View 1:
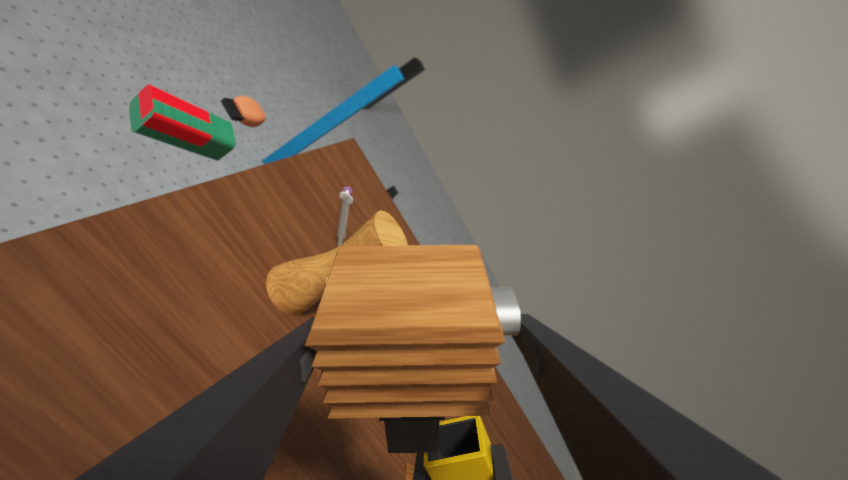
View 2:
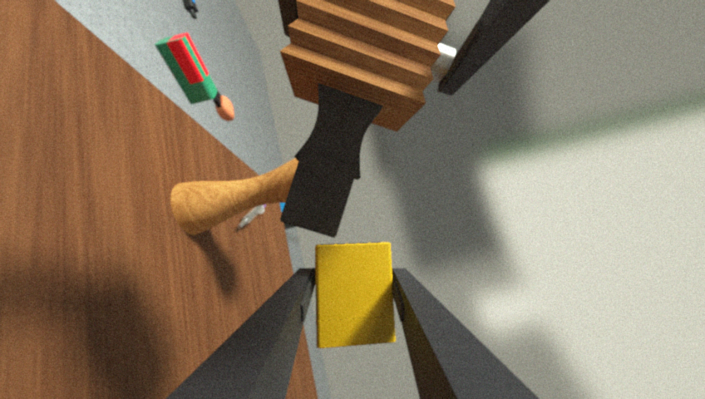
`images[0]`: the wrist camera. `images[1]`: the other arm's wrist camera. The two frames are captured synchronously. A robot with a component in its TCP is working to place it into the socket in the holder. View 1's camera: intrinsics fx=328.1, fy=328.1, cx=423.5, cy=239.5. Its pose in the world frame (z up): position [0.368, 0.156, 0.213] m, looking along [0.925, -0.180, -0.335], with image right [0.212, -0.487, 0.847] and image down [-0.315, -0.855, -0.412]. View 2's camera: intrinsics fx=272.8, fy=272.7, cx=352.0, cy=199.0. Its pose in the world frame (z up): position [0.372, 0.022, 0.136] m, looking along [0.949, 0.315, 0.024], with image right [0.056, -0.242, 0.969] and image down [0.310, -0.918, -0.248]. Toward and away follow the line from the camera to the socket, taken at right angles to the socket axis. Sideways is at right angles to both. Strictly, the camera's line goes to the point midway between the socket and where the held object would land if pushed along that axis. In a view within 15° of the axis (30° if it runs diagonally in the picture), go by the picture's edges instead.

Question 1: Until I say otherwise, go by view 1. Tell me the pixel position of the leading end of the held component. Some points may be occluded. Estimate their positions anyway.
(413, 437)

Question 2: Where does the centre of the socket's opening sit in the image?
(452, 438)

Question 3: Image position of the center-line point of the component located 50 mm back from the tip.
(410, 372)

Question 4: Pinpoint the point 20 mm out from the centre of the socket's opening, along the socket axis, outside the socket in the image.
(439, 411)

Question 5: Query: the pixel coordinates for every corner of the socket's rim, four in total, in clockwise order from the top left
(428, 428), (474, 419), (478, 450), (429, 460)

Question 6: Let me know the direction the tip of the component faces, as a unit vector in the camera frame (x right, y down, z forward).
[0.00, 0.83, 0.56]

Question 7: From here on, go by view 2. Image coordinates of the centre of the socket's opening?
(350, 243)

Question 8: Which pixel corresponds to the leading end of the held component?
(308, 228)

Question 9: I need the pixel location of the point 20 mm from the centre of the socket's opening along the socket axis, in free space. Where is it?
(349, 195)

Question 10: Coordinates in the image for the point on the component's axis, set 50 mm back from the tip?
(345, 113)

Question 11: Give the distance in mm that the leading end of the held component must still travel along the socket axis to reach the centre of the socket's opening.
6.9 mm

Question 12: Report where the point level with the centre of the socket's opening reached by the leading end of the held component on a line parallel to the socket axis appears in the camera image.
(309, 245)

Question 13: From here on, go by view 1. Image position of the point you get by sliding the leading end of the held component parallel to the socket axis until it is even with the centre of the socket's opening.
(418, 445)

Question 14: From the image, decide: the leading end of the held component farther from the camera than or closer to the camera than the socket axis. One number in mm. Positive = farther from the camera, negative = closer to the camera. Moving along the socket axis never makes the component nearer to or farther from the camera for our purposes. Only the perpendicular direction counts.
+7.2

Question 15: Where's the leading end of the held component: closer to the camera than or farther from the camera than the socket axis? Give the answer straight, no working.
farther

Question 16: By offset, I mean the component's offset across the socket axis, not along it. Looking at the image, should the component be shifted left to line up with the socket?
No

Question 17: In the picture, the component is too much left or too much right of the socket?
Too much left

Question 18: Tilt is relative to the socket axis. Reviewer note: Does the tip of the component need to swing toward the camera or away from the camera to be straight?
The tip needs to swing 15.6° toward the camera.

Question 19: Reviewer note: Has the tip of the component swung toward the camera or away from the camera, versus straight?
The tip has swung 15.6° away from the camera.

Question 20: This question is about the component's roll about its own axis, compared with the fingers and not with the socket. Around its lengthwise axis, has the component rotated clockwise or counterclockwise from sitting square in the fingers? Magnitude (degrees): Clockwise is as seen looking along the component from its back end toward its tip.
0.0 degrees

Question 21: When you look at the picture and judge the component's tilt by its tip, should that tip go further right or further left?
The tip should go further right.
